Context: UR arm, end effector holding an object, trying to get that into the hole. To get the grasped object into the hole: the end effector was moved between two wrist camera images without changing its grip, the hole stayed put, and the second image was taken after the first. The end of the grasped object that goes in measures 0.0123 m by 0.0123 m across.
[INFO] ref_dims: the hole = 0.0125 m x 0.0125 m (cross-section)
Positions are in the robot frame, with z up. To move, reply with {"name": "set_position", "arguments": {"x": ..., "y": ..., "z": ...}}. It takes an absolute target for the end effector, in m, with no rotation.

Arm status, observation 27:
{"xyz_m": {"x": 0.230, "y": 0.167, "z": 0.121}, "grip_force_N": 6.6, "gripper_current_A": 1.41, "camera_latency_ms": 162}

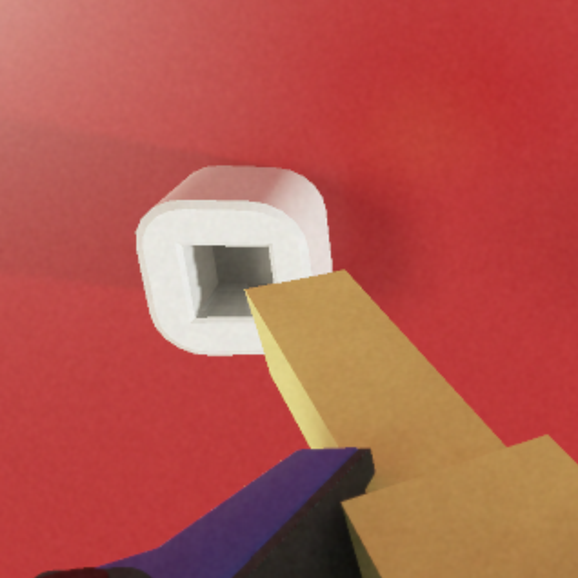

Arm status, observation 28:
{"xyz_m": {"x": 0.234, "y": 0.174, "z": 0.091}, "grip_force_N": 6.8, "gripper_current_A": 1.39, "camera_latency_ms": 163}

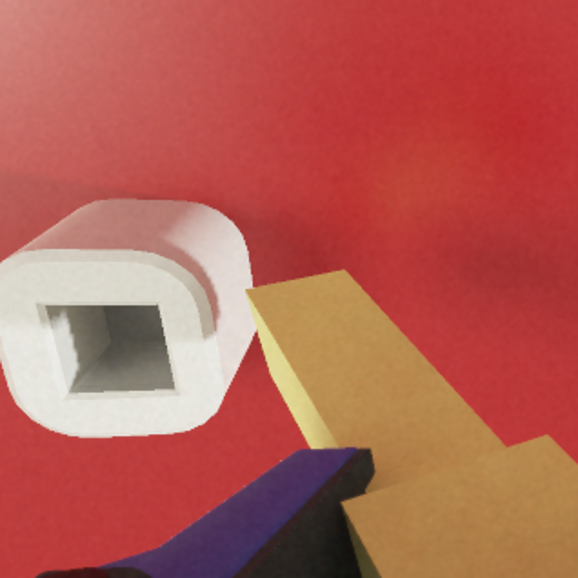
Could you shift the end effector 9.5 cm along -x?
{"name": "set_position", "arguments": {"x": 0.139, "y": 0.174, "z": 0.091}}

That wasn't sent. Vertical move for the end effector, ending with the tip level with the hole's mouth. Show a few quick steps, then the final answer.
Now at {"x": 0.234, "y": 0.174, "z": 0.091}
Move by {"x": 0.000, "y": 0.000, "z": -0.004}
x: 0.234 + 0.000 = 0.234
y: 0.174 + 0.000 = 0.174
z: 0.091 - 0.004 = 0.087
Answer: {"name": "set_position", "arguments": {"x": 0.234, "y": 0.174, "z": 0.087}}

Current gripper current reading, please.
1.39 A

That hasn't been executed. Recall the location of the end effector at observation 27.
{"x": 0.230, "y": 0.167, "z": 0.121}

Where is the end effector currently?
{"x": 0.234, "y": 0.174, "z": 0.091}
